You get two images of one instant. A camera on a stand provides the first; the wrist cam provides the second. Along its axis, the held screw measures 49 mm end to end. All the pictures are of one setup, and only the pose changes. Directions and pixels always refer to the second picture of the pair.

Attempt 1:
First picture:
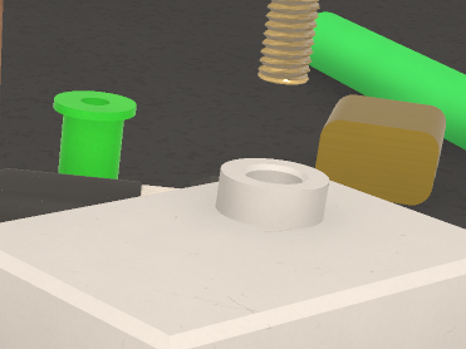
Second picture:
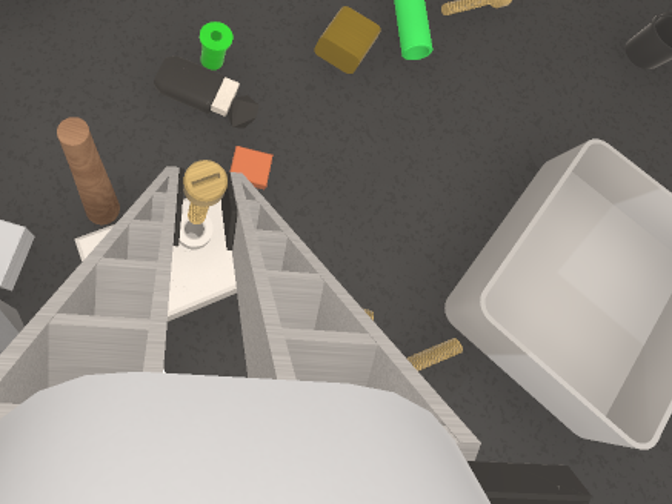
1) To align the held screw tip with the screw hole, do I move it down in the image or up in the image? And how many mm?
2.0 mm down
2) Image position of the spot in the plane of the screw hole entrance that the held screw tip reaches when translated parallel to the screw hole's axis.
[194, 224]

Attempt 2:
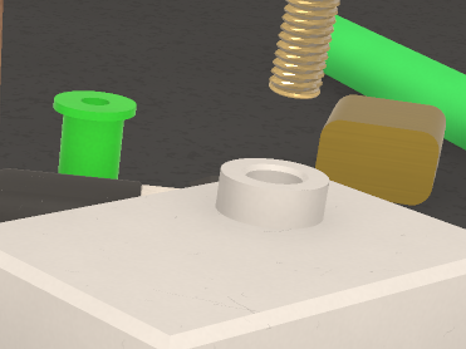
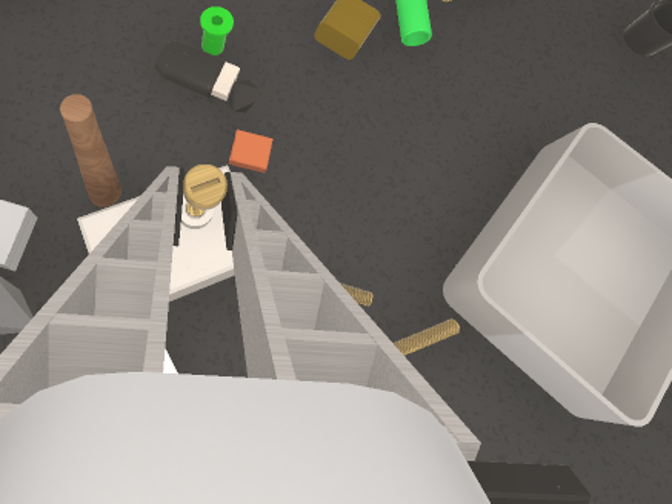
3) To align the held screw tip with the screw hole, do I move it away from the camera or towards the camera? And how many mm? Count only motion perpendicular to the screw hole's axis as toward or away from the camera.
3.8 mm away
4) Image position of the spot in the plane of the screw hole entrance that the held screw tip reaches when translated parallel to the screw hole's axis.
[193, 215]

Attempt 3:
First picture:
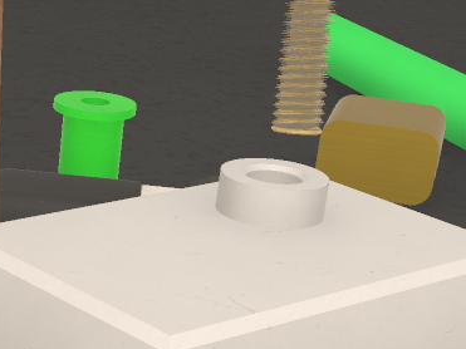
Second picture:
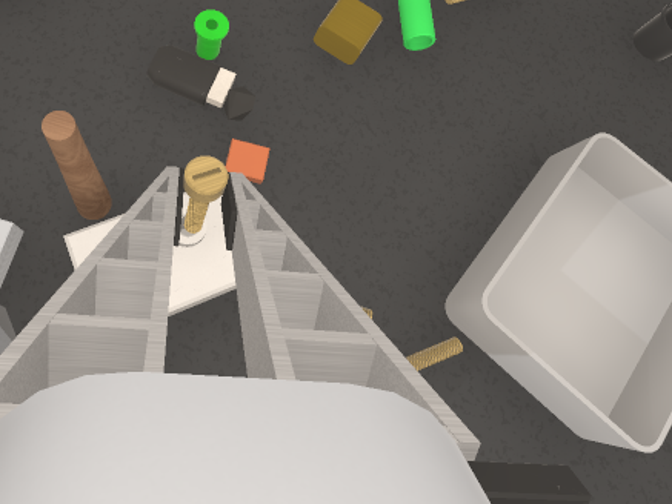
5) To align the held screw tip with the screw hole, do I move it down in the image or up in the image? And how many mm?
1.4 mm up
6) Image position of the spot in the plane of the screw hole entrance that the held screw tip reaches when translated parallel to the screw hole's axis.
[192, 228]

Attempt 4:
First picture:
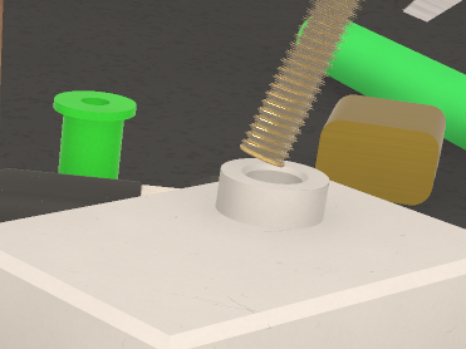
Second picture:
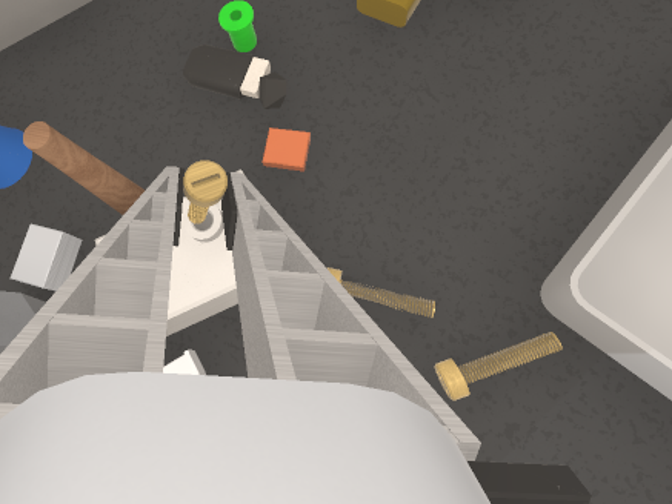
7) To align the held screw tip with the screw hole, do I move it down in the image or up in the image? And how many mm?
1.7 mm down
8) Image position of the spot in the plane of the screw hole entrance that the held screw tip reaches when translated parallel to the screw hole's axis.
[198, 216]

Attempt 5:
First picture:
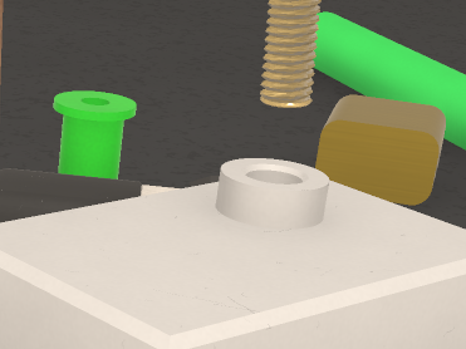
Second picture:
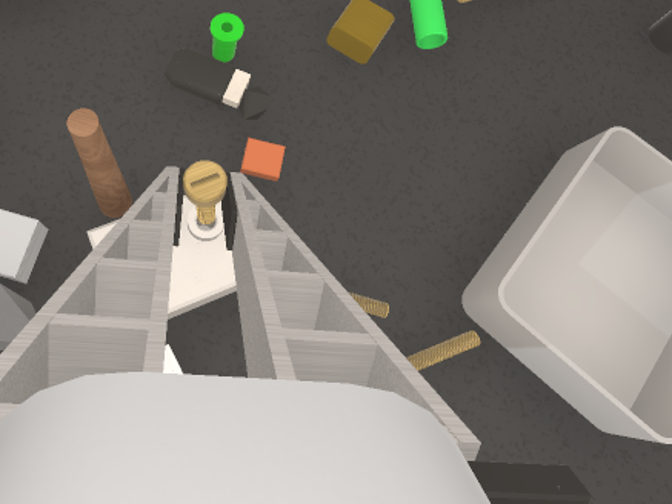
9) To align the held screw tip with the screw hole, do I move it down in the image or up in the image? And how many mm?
1.2 mm up
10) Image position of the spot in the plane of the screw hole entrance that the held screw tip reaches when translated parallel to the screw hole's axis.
[204, 222]

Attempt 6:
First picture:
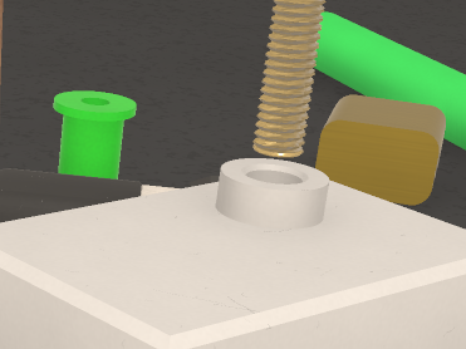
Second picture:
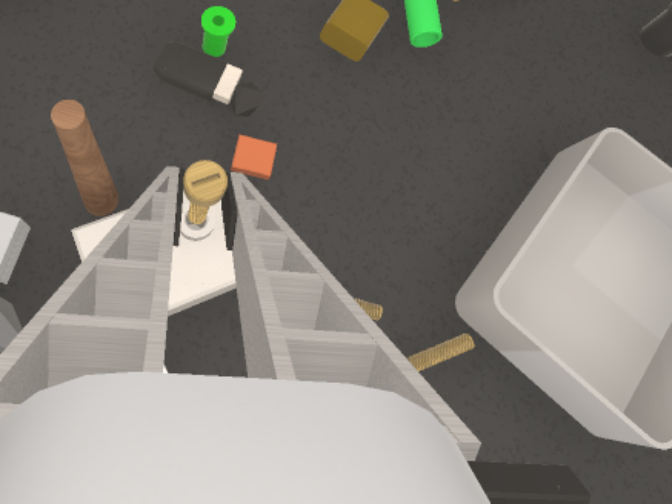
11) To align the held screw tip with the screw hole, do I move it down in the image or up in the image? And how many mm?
0.4 mm down
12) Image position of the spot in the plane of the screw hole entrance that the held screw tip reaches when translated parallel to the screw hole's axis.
[196, 217]
